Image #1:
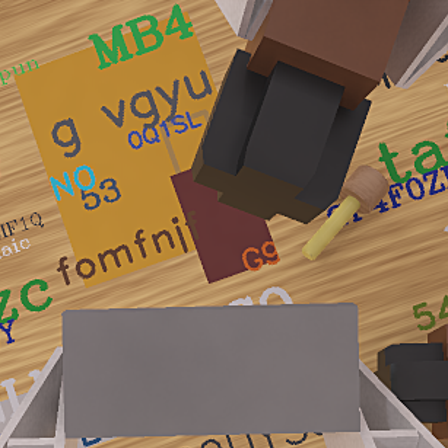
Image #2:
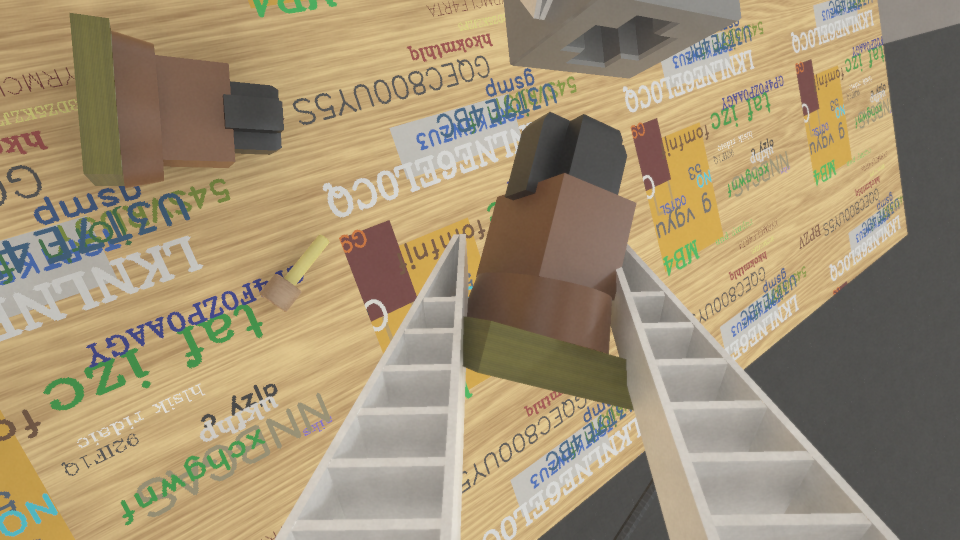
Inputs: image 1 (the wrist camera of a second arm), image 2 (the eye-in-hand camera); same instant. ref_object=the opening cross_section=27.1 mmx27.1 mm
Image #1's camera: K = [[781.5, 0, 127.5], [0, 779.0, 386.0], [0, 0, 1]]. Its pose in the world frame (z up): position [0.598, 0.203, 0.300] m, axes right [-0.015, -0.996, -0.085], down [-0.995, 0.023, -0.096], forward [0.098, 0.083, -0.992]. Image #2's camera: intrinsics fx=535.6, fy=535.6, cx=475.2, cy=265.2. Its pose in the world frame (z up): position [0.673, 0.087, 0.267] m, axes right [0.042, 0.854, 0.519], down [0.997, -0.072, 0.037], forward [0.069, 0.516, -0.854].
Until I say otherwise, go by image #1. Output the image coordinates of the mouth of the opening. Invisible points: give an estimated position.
(200, 316)

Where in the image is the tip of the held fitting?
(257, 195)

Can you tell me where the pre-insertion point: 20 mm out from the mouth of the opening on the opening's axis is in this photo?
(197, 206)

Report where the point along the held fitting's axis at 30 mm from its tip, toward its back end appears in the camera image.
(308, 51)

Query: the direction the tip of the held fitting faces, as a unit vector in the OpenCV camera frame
[-0.34, 0.94, -0.05]

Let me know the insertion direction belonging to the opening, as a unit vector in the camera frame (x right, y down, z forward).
[0.02, 1.00, 0.01]

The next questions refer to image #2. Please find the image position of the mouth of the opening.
(619, 44)

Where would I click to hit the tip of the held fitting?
(576, 134)

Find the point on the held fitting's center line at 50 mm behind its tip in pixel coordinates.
(532, 309)

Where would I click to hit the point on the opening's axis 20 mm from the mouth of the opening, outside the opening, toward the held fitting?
(626, 115)

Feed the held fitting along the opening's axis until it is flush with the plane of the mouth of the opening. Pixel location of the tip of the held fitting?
(567, 51)

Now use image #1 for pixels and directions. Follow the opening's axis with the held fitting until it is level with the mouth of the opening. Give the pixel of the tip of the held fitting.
(259, 317)

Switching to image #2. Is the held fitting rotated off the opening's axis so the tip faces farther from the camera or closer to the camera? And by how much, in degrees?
Farther, 12 degrees

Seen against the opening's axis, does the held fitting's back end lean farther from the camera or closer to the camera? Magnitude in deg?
Closer, 12 degrees

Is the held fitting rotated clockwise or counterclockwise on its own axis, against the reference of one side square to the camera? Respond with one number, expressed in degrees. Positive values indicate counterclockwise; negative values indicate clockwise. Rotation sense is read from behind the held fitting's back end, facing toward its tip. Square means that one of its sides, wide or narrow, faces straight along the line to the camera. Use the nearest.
-28

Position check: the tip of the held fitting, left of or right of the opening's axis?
Left

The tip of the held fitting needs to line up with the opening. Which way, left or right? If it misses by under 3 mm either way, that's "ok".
Right

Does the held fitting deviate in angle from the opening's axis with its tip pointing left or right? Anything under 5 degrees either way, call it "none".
Right

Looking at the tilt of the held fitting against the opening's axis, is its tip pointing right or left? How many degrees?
Right, 18 degrees

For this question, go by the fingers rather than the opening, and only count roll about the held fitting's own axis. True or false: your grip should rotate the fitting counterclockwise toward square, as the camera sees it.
True

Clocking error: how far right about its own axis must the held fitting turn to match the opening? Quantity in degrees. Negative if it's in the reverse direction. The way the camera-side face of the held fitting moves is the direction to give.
+5

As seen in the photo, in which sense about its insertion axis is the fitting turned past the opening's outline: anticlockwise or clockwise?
anticlockwise

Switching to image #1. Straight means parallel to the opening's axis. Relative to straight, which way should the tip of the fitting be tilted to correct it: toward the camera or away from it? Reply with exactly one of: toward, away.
away

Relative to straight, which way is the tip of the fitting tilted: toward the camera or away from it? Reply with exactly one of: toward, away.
toward
